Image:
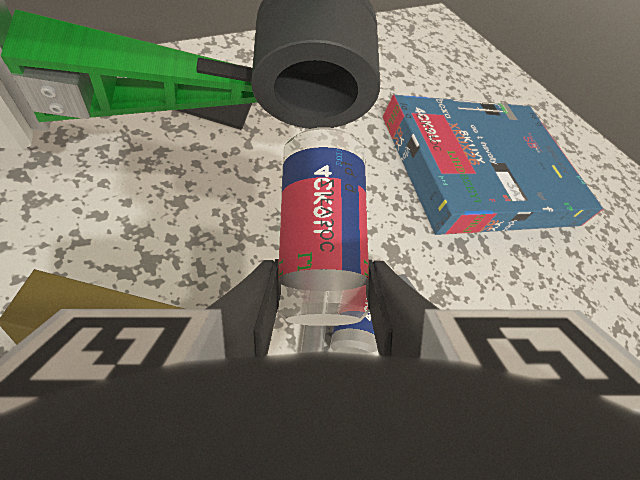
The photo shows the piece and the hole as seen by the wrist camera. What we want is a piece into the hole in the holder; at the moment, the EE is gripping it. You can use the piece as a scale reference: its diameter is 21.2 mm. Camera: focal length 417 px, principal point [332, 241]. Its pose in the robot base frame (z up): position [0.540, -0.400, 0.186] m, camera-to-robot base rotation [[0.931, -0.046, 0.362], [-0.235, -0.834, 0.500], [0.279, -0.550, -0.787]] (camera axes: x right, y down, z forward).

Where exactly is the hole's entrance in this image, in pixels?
[316, 91]
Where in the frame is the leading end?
[324, 146]
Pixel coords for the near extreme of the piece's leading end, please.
[324, 127]
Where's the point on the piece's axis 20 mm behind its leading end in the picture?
[323, 216]
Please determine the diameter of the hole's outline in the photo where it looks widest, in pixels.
84
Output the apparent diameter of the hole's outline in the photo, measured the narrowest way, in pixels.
57
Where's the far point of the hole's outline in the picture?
[316, 118]
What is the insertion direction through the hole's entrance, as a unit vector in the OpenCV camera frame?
[0.00, -0.94, 0.35]
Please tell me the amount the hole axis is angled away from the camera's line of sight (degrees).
50
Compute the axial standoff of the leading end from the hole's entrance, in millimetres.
18
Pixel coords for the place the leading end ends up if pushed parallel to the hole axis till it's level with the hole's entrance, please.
[324, 90]
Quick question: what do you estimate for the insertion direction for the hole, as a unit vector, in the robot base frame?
[0.17, 0.96, 0.24]
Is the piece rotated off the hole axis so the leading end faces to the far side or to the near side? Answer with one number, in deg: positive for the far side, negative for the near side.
-1
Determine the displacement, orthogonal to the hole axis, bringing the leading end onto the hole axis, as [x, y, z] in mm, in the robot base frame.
[-2.0, 0.7, -1.4]
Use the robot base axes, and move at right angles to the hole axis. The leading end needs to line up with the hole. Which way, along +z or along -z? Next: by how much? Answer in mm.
1 mm -z
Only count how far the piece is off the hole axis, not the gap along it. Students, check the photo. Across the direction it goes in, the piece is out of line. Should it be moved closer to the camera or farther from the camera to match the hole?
Farther
